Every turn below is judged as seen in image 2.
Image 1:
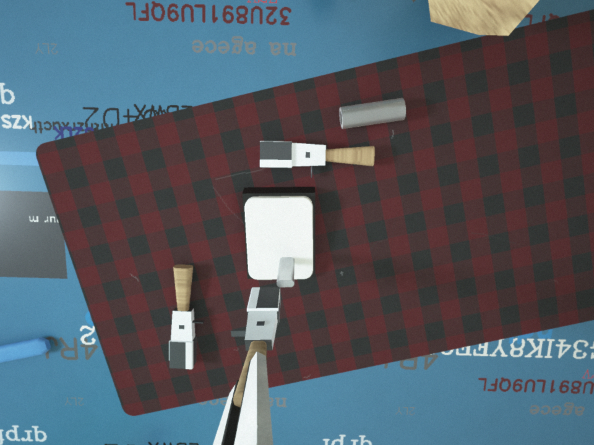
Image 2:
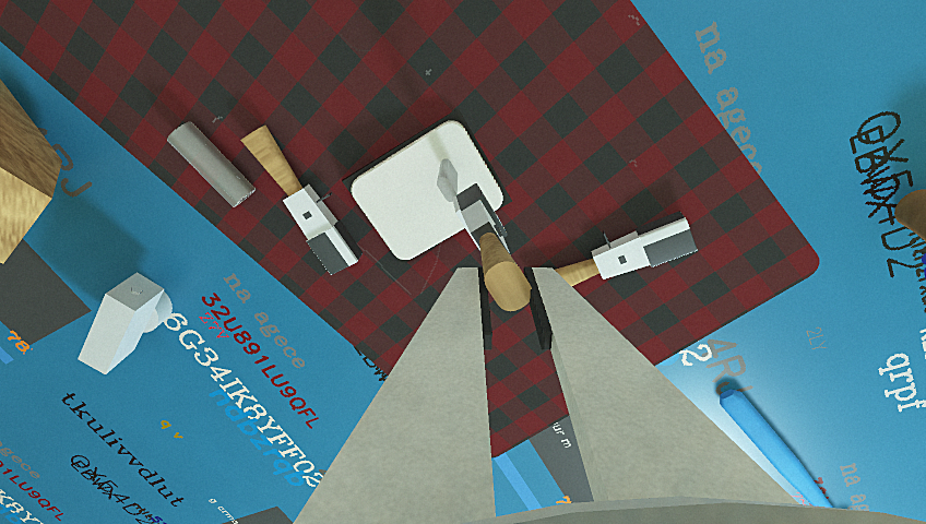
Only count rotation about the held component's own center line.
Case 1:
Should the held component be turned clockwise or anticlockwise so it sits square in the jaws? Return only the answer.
Clockwise
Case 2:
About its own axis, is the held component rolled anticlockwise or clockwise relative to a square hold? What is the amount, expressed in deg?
Anticlockwise, 32 degrees
